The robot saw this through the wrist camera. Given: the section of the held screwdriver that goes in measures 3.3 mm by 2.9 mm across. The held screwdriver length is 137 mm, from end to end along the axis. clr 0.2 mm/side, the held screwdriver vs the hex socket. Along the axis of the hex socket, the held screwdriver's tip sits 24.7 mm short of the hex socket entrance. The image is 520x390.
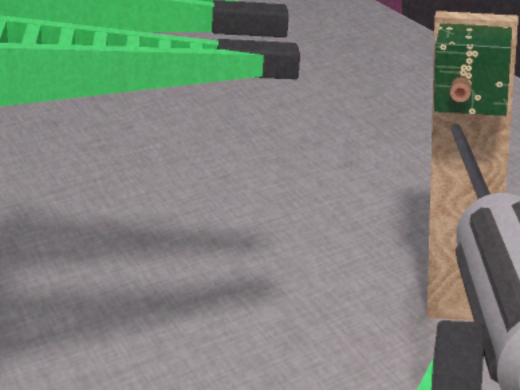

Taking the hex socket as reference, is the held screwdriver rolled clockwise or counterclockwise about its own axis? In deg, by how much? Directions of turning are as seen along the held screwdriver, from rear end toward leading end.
Can't tell exactly from this view: probably between 13° clockwise and 20° counterclockwise. I'd look again from closer, or from another side.

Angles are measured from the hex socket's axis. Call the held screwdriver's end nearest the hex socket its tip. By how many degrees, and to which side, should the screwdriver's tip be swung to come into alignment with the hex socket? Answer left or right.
9 degrees, right

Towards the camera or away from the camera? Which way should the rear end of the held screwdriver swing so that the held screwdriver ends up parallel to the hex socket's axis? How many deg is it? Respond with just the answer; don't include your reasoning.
11° away

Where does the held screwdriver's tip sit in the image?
(455, 128)

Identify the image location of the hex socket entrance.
(460, 92)

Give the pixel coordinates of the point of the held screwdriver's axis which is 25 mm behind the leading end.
(466, 155)

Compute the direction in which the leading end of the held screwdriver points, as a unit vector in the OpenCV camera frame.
[-0.13, -0.34, 0.93]

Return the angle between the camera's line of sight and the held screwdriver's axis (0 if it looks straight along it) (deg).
18

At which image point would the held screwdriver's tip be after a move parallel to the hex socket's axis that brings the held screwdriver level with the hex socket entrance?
(460, 94)

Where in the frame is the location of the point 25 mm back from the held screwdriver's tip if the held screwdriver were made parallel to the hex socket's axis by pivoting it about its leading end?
(450, 169)
